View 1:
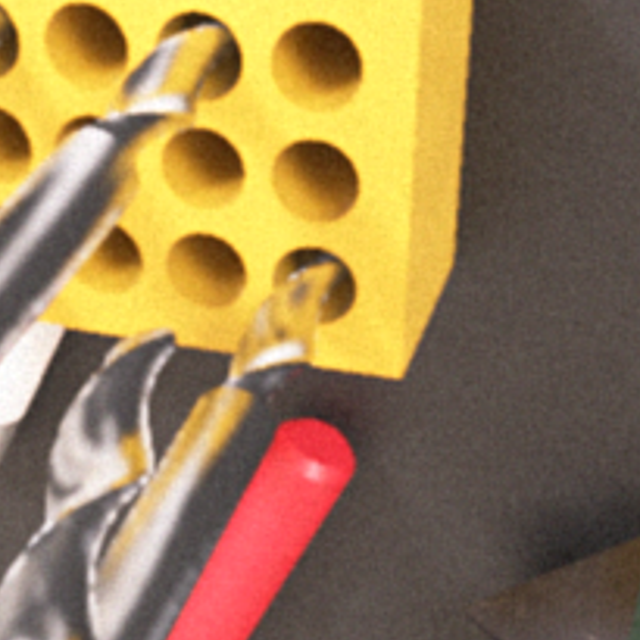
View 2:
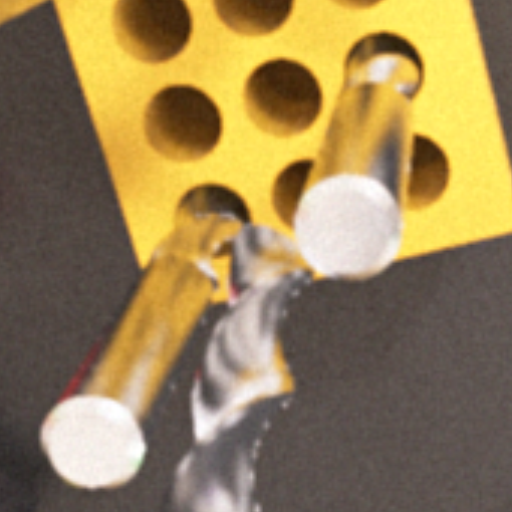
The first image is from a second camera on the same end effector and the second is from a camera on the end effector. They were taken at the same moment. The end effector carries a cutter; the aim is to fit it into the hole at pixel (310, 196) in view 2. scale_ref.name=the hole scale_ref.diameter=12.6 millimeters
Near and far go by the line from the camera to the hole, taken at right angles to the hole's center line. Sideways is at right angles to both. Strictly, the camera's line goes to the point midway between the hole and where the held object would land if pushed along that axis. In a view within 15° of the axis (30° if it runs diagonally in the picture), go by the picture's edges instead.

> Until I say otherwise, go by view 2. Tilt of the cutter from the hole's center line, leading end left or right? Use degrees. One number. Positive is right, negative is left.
-3
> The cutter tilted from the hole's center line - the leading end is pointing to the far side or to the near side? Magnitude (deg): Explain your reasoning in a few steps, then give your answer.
If it were straight, the cutter would be seen about 18° from end-on
It's seen about 28° from end-on
Its rear end leans 28 - 18 = 10° to the far side, so its leading end points to the near side
Final answer: Near side, 10°
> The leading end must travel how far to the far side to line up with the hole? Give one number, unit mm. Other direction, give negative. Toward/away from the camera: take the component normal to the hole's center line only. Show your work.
View 2: leading end at (276, 250), hole at (310, 196)
View 1: leading end at (139, 353), hole at (315, 181)
Let g be the gap along the axis, d the offset away from view 2's camera, and s the offset to the right in view 2
s ≈ -1.9 mm
In view 2 it looks 7.7 mm out along the axis: 0.27 g + 0.96 d + 0.01 s = 7.7
In view 1 it looks 26.2 mm out along the axis: 0.51 g + 0.09 d - 0.86 s = 26.2
Solving: g = 49.2 mm, d = -5.8 mm
Final answer: +5.8
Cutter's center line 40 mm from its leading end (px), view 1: (55, 597)
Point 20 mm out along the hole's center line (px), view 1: (271, 251)
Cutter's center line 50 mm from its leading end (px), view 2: (222, 490)
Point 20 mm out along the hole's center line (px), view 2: (298, 232)
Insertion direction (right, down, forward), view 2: [0.06, -0.31, 0.95]
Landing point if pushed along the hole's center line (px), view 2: (311, 156)
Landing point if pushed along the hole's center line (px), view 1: (271, 163)
